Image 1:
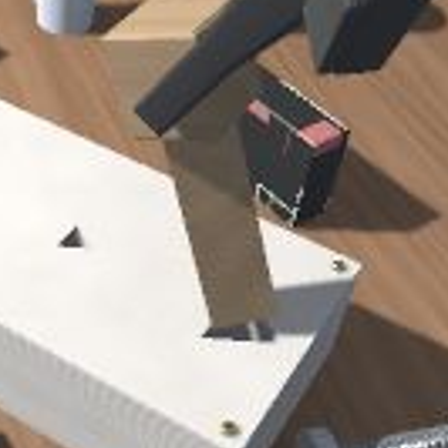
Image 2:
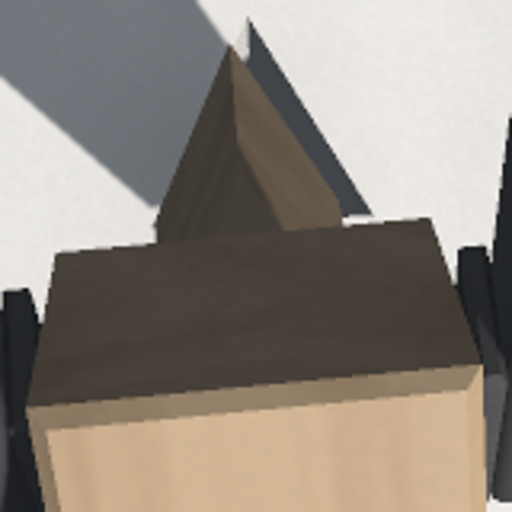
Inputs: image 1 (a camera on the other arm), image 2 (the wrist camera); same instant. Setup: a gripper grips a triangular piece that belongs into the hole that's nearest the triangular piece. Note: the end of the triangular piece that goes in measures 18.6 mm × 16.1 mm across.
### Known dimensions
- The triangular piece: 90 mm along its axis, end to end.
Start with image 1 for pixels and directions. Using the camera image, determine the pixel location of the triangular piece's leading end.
[244, 311]
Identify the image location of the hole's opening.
[240, 322]
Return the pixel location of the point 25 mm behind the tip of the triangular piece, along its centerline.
[226, 238]
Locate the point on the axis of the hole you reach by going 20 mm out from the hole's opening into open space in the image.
[252, 274]
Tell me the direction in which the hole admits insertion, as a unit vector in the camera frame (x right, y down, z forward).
[-0.06, 0.72, 0.69]
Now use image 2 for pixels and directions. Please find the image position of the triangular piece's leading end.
[241, 155]
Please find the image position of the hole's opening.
[257, 154]
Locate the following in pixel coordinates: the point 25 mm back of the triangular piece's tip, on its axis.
[248, 235]
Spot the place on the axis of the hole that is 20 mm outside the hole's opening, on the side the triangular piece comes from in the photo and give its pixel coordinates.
[256, 127]
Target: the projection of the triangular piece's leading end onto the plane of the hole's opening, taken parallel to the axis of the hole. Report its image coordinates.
[242, 158]
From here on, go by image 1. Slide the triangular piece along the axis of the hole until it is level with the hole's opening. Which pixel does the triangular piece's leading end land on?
[242, 318]
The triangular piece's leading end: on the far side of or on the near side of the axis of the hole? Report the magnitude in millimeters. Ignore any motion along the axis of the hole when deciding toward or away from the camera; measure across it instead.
1.6 mm to the far side
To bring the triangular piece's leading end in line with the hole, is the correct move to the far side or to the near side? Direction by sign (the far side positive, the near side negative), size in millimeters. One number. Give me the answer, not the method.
-1.6
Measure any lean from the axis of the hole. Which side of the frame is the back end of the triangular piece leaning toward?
Left
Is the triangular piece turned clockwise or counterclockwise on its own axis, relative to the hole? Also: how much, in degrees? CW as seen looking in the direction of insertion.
2 degrees counterclockwise
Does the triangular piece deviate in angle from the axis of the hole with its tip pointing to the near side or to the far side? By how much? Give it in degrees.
6 degrees to the near side
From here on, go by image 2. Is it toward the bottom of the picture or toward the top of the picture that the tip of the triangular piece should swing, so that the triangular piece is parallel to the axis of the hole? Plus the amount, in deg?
22 degrees down
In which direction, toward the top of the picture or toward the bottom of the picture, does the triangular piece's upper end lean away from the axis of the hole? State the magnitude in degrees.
22 degrees down
